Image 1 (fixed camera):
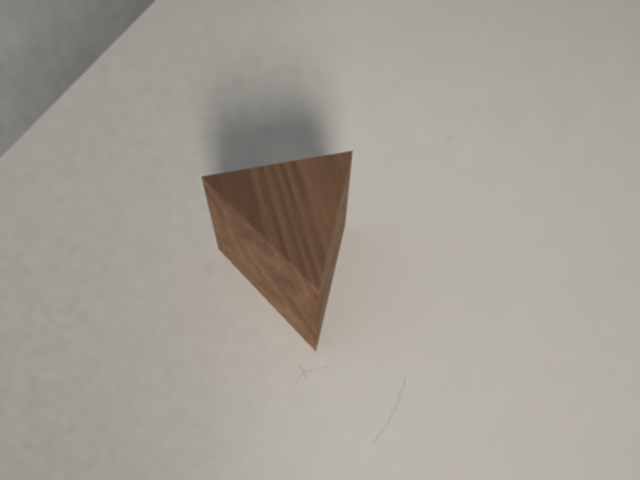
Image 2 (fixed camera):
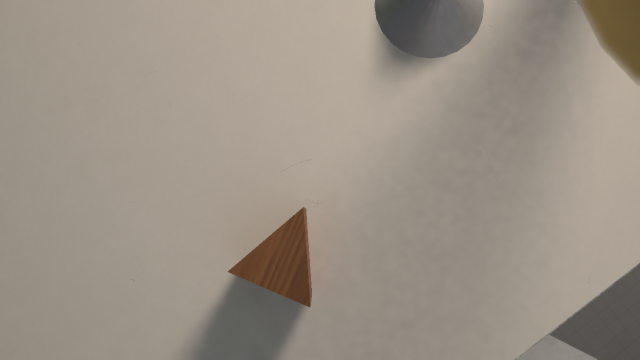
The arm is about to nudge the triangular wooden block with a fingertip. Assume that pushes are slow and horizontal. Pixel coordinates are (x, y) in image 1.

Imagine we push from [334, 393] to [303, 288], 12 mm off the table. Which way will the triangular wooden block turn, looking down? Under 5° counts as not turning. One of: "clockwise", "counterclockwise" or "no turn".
no turn
